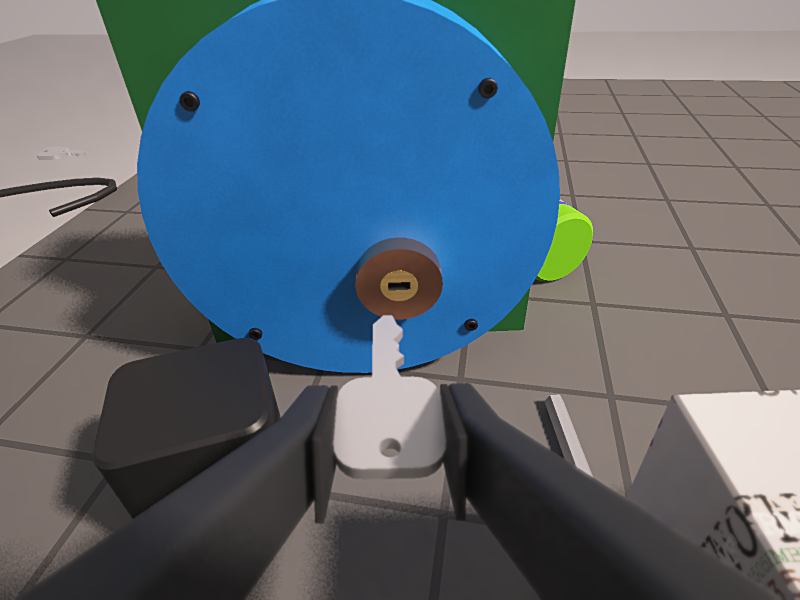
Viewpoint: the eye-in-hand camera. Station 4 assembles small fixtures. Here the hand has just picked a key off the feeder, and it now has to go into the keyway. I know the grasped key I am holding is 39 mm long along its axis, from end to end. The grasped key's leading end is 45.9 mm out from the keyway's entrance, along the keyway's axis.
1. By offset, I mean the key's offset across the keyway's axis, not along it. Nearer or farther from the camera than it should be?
nearer
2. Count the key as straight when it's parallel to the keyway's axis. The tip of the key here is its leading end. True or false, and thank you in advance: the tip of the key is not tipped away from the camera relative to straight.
True
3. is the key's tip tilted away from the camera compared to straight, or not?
no
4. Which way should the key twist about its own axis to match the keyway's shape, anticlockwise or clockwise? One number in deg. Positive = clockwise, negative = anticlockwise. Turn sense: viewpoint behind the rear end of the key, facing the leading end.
-2
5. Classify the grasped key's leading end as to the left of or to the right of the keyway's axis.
Left
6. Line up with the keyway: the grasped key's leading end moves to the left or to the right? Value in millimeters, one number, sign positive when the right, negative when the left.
+3.5
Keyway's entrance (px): [399, 286]
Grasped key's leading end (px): [387, 319]
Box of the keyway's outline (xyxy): [387, 281, 410, 290]
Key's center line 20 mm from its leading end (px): [388, 386]
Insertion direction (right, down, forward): [-0.02, -0.61, 0.79]
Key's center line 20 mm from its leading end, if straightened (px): [388, 382]
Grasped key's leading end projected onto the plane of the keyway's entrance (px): [386, 223]
